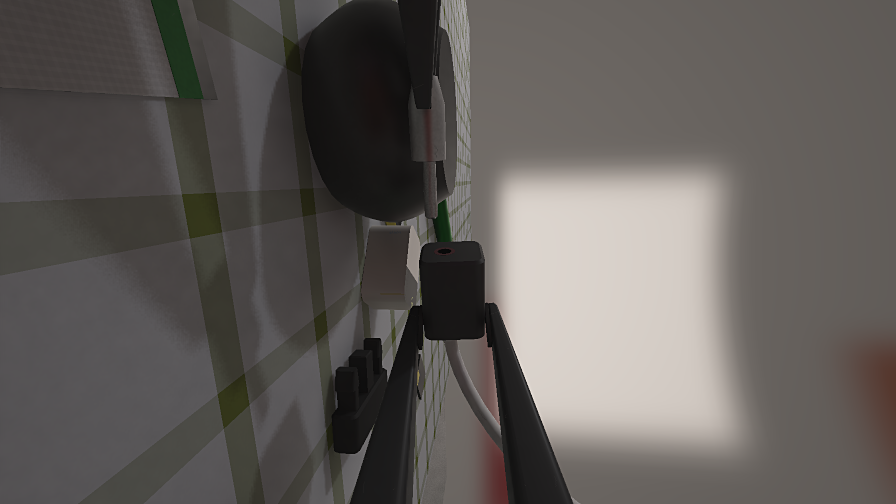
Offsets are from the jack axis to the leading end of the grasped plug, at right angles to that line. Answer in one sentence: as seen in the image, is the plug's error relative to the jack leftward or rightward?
Its error is leftward.

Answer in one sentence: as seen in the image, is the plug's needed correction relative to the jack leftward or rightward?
Its needed correction is rightward.
